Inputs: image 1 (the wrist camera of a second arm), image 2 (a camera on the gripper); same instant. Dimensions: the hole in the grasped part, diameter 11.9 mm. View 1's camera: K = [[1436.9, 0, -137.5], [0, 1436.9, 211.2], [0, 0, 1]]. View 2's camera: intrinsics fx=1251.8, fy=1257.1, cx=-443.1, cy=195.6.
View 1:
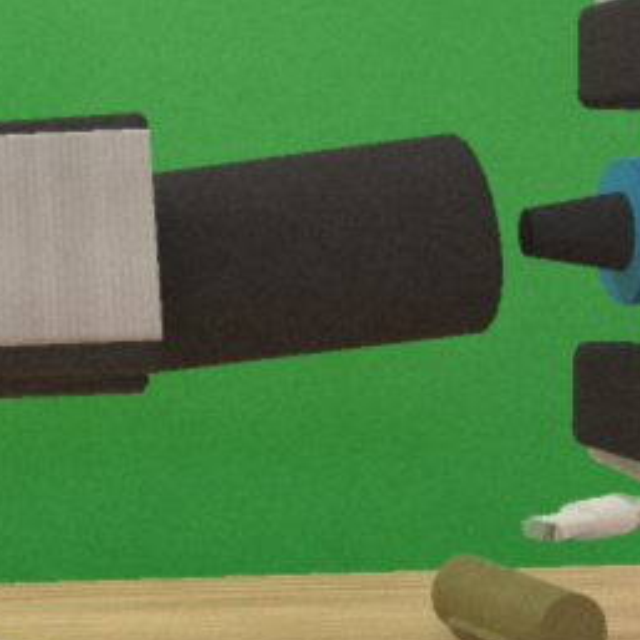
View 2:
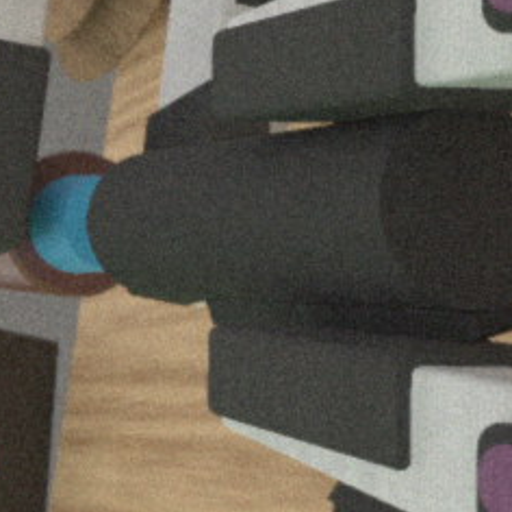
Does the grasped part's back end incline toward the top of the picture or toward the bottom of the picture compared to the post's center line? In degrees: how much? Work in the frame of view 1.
7° down
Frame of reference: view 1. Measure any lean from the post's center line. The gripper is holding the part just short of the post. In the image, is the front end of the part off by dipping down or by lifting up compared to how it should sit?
up
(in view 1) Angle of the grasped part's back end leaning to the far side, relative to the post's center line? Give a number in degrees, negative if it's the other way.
-3
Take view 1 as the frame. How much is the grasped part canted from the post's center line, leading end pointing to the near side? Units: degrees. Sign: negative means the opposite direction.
-3
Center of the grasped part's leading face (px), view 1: [466, 232]
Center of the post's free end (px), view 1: [525, 232]
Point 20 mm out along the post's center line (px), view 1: [233, 236]
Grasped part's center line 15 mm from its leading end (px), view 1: [252, 260]
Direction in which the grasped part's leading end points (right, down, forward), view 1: [0.99, -0.13, -0.09]
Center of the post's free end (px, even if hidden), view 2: [136, 222]
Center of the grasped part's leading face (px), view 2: [152, 223]
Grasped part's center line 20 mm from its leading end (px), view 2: [287, 216]
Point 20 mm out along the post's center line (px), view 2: [236, 220]
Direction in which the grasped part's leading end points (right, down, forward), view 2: [-0.10, 0.05, 0.99]
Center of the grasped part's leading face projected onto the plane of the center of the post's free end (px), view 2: [135, 224]
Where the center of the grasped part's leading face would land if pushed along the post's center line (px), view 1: [524, 231]
